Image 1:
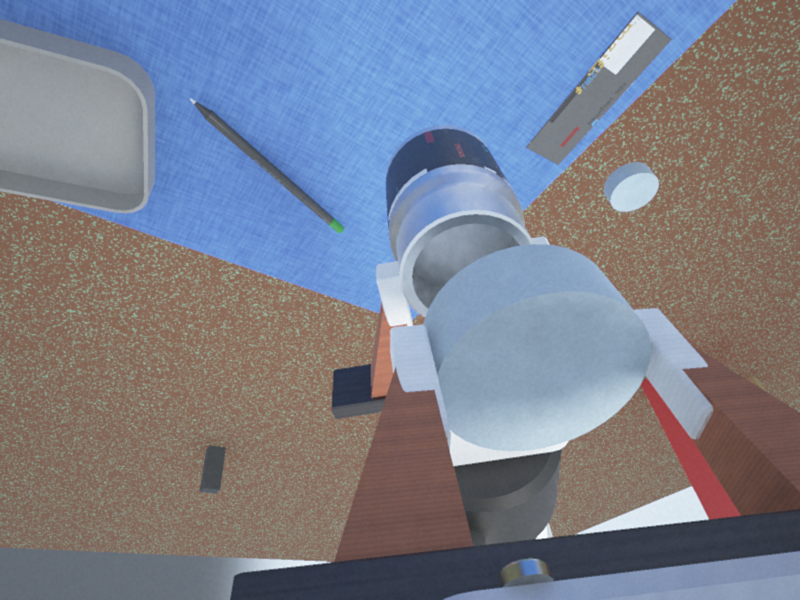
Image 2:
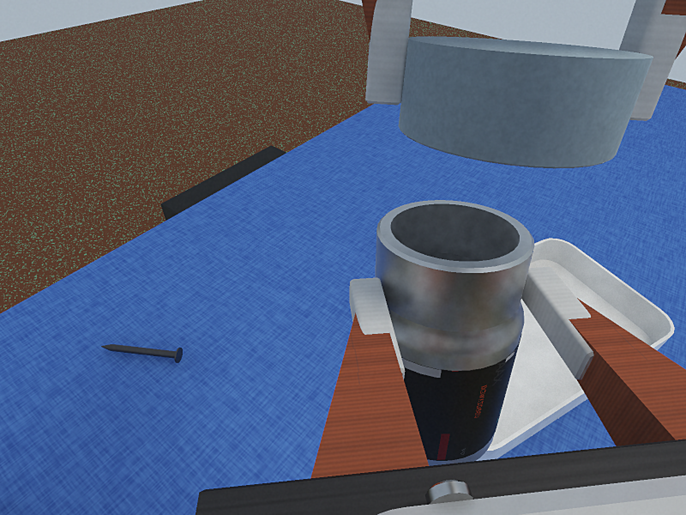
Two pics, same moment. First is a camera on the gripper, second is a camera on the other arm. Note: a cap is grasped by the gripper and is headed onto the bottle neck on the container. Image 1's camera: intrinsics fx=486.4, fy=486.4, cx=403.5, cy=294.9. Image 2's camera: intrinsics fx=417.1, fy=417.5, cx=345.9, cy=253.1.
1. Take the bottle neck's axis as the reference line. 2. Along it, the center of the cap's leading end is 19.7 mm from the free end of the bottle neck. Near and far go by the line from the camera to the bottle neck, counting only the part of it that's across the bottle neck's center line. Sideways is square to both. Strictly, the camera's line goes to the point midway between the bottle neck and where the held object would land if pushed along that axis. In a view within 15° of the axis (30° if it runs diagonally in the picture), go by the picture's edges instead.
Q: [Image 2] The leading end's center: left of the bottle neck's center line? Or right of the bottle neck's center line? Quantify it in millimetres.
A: 6.0 mm right
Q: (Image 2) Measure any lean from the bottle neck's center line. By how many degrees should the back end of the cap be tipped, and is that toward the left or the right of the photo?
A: 3°, toward the left.
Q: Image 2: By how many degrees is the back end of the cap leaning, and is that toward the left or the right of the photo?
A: 3°, toward the right.
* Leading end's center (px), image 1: (516, 327)
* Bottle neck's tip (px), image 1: (469, 275)
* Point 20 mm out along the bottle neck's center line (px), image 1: (485, 330)
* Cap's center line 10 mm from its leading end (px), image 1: (533, 362)
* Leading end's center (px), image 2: (500, 134)
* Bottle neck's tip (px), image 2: (453, 228)
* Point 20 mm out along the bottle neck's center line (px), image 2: (466, 133)
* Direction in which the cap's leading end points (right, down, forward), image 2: [-0.05, 0.86, 0.51]
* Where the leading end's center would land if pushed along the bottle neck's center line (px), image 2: (483, 229)
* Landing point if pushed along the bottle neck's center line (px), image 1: (495, 273)
